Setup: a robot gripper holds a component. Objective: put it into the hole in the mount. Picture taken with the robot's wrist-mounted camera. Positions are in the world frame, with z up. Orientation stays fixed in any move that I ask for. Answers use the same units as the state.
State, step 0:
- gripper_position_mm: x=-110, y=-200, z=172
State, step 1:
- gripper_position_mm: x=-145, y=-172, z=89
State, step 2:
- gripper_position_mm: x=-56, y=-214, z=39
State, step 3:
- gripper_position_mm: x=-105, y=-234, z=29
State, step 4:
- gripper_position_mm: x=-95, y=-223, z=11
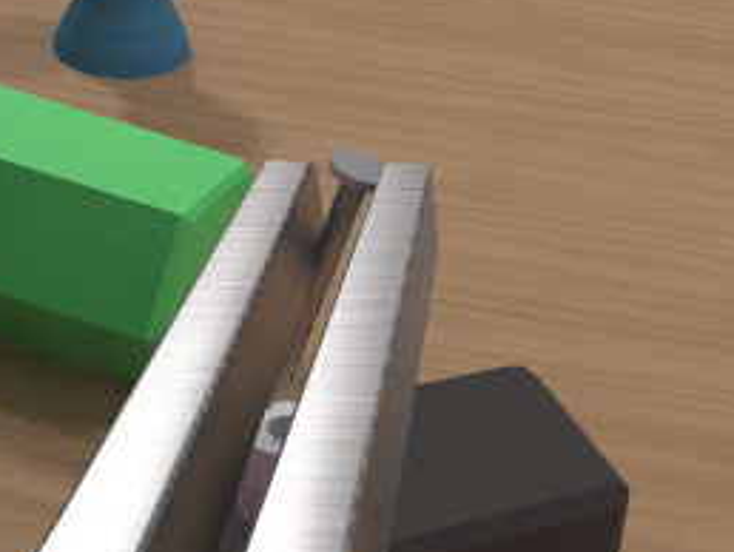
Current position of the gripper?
x=-95, y=-223, z=11
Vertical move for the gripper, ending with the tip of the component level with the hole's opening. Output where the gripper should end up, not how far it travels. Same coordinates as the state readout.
x=-95, y=-223, z=9
